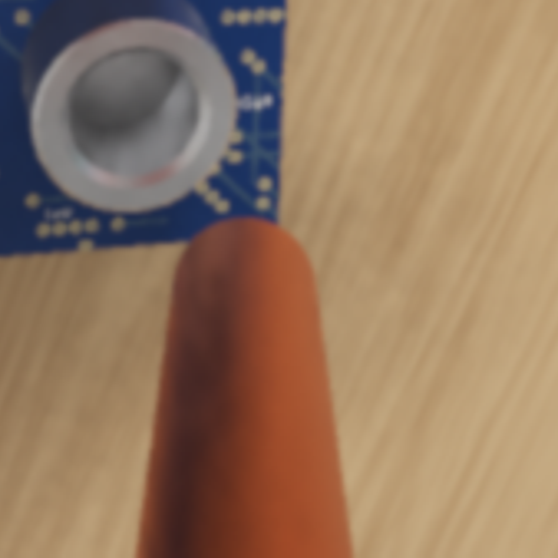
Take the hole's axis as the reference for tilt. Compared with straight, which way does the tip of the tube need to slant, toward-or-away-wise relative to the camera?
Toward the camera

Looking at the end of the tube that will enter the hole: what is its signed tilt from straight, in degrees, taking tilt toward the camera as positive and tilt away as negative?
-16°

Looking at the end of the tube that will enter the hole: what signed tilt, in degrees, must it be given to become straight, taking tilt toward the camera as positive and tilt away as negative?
16°

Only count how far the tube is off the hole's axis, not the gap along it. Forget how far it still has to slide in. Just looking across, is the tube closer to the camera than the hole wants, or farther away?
farther away

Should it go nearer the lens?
Yes

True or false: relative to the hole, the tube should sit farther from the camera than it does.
False

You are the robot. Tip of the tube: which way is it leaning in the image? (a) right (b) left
a

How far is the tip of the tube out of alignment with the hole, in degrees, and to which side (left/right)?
7 degrees, right

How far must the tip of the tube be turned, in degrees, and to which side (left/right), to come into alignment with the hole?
7 degrees, left

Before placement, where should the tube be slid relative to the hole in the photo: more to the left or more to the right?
It should be slid more to the left.

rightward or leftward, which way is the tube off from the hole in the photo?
rightward

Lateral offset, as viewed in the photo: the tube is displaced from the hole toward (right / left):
Right
